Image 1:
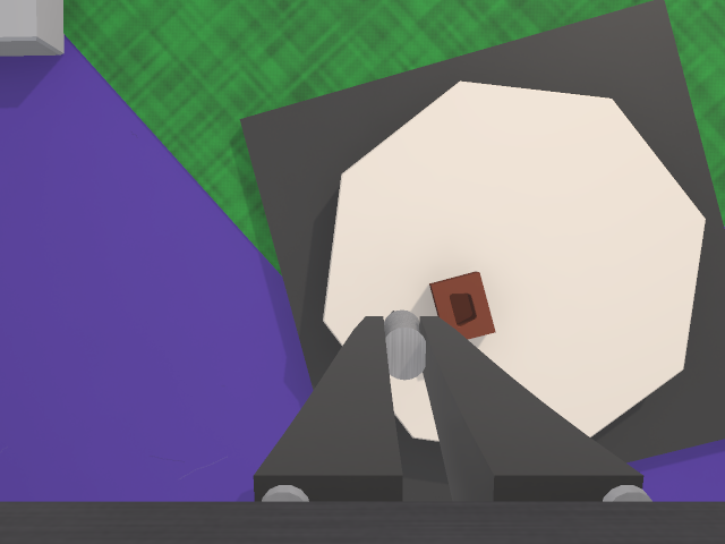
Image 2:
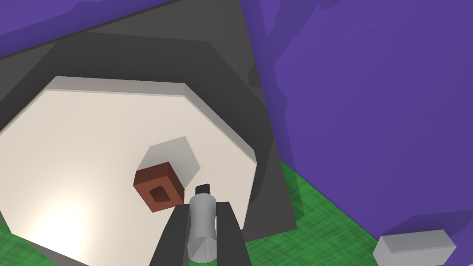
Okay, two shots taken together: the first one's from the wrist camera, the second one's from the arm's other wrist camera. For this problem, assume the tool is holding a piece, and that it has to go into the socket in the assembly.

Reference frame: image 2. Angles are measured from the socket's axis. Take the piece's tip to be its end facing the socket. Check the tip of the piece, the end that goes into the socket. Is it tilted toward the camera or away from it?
Away from it

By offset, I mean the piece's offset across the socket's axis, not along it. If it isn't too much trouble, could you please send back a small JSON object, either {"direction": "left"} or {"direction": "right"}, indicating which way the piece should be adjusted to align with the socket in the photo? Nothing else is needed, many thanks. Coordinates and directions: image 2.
{"direction": "left"}

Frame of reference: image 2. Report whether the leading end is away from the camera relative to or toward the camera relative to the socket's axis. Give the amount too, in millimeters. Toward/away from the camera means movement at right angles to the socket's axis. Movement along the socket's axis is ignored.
toward, 7.6 mm

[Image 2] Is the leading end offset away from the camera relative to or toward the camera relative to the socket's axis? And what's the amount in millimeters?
toward, 7.6 mm

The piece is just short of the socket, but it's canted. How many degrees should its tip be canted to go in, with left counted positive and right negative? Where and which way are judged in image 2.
+2°

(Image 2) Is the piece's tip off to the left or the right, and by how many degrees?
The right, 2°

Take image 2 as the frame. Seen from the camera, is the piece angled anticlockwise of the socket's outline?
No

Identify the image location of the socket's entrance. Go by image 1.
x=463, y=308

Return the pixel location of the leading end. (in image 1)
x=400, y=326

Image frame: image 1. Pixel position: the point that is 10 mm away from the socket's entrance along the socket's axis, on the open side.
x=468, y=311

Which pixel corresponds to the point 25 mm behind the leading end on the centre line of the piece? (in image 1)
x=404, y=349

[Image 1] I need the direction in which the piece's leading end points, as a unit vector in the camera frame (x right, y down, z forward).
[0.02, -0.13, 0.99]

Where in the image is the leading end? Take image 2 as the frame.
x=203, y=192

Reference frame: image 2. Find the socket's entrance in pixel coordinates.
x=159, y=195

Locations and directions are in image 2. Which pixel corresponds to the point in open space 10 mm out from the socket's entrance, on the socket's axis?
x=157, y=213

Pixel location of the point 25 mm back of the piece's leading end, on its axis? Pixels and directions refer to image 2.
x=203, y=240

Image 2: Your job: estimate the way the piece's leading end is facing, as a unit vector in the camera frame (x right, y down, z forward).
[-0.09, -0.50, 0.86]

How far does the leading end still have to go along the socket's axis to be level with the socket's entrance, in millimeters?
5.1 mm

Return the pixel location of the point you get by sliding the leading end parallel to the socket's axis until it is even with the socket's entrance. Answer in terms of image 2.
x=202, y=183

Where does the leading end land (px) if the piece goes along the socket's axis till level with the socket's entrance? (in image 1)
x=400, y=324
